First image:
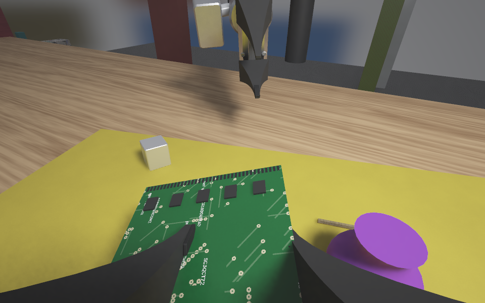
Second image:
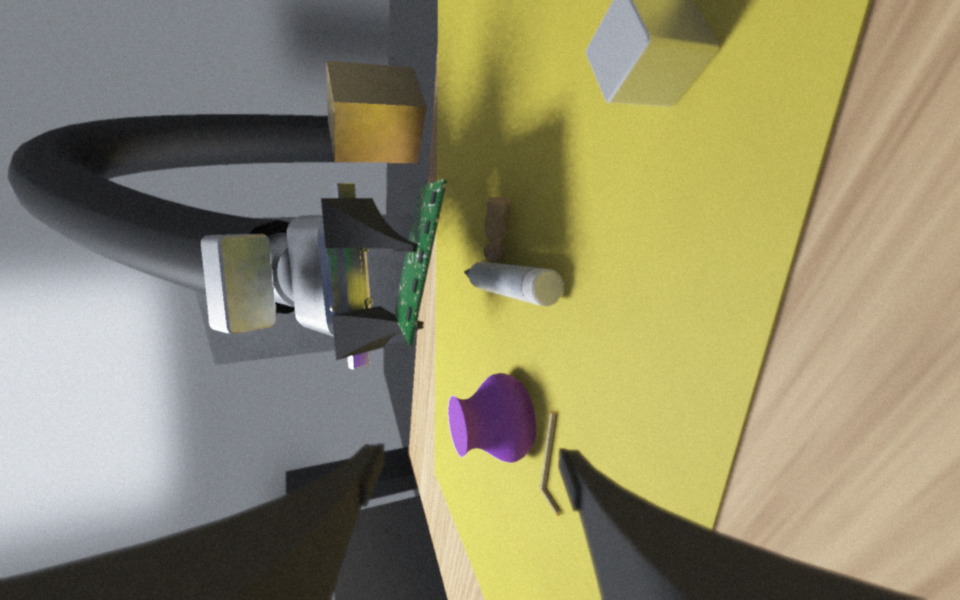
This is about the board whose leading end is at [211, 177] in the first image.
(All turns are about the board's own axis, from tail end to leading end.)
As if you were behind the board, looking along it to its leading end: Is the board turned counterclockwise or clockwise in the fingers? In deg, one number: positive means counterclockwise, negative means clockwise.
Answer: 15
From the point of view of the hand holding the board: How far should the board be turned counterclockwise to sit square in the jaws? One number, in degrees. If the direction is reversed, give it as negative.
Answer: -15
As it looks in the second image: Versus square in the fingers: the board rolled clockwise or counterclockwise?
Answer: Clockwise
